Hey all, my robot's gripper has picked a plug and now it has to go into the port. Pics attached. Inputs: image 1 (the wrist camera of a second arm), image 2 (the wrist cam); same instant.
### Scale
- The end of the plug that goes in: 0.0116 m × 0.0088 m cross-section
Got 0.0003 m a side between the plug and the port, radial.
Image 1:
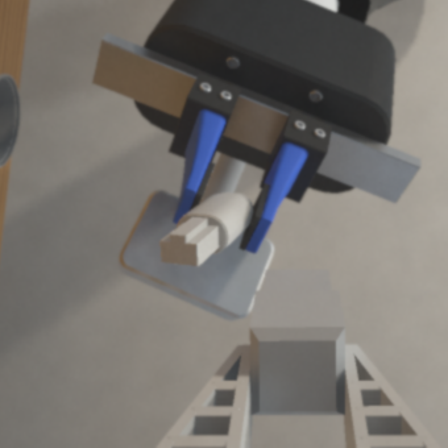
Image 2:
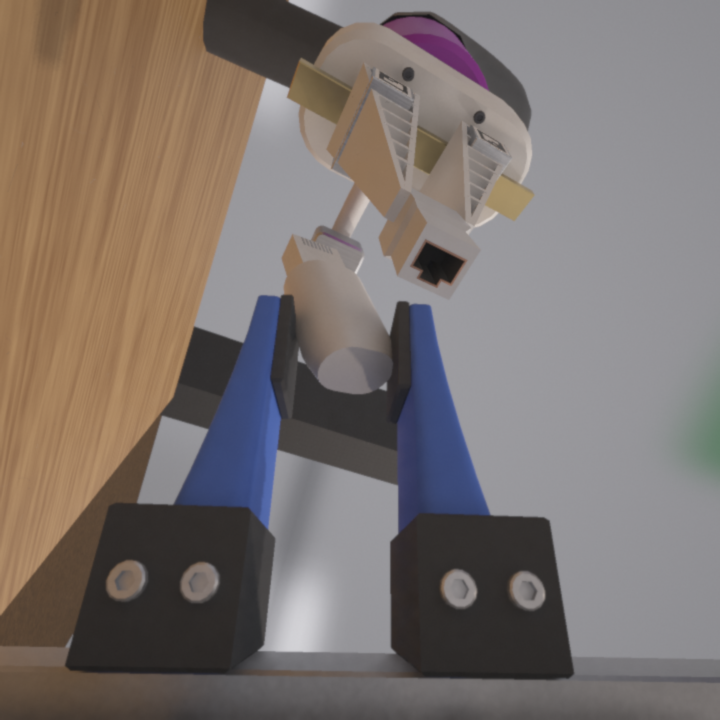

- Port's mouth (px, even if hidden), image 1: (297, 298)
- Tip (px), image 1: (178, 253)
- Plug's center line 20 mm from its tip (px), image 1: (208, 228)
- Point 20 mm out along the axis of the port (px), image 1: (297, 271)
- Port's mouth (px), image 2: (438, 263)
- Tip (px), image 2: (309, 253)
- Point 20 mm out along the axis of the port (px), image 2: (455, 293)
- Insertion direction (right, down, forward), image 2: [-0.06, -0.52, 0.85]
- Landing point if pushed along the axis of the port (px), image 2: (311, 238)
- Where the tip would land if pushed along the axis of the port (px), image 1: (171, 267)
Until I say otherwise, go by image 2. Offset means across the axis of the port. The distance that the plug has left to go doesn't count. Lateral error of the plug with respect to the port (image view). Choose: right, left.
Left
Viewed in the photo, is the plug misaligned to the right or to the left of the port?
Left
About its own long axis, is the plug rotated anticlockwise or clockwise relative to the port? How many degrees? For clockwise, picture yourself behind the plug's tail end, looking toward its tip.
1 degree clockwise
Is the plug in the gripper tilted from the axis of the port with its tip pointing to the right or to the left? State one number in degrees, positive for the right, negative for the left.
-10
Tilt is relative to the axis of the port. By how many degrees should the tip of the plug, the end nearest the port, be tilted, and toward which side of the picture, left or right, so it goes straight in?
10° to the right
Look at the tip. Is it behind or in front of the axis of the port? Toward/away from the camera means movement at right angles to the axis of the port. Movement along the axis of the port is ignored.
In front
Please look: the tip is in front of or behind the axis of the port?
In front
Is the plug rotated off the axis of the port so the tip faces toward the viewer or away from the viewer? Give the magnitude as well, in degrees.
14 degrees toward
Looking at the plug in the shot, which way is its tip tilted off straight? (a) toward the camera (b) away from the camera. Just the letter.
a
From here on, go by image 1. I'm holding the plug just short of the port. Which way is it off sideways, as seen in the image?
Left.
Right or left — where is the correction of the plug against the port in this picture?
Right
